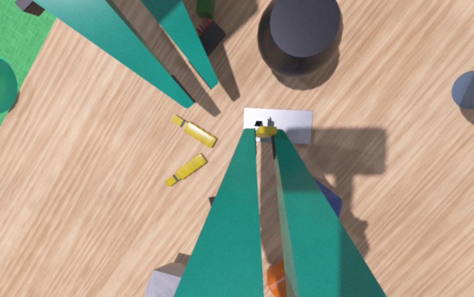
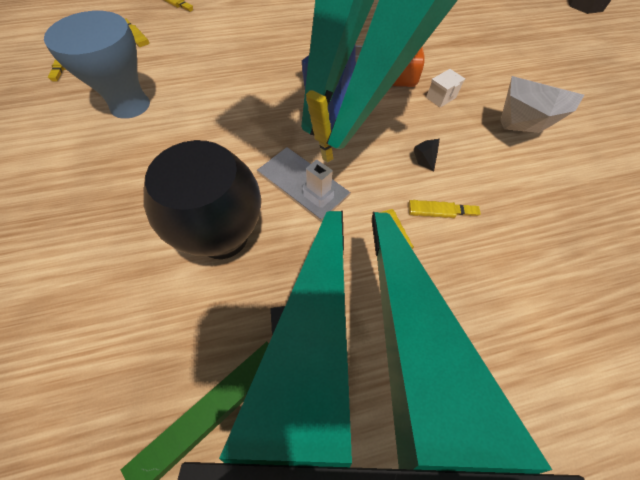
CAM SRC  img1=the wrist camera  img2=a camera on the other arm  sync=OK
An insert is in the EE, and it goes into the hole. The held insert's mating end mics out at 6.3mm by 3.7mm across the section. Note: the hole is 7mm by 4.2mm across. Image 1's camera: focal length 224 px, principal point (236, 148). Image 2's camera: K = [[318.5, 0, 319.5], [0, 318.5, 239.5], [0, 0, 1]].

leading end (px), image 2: (327, 159)
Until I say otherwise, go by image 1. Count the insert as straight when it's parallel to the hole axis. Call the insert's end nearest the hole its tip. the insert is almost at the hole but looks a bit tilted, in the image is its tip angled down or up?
its tip is angled down.
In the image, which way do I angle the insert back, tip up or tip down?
Tip up
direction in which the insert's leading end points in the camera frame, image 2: [0.14, 0.43, 0.89]
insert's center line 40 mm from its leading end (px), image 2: (316, 100)
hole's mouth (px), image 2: (319, 169)
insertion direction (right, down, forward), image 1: [0.10, -0.13, 0.99]
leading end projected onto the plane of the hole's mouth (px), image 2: (327, 159)
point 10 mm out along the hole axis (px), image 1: (258, 123)
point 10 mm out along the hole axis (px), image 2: (319, 156)
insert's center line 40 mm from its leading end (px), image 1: (267, 130)
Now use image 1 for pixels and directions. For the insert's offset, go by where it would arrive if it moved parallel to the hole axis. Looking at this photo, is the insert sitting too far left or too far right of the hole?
It's sitting too far right.
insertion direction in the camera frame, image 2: [-0.02, 0.48, 0.88]
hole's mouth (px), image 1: (258, 123)
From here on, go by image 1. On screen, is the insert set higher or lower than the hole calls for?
lower
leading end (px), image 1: (260, 135)
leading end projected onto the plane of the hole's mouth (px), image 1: (260, 135)
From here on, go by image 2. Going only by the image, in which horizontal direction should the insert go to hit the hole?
Leftward
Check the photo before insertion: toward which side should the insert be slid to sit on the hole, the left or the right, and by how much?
The left, 4 mm
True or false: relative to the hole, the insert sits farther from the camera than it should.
True
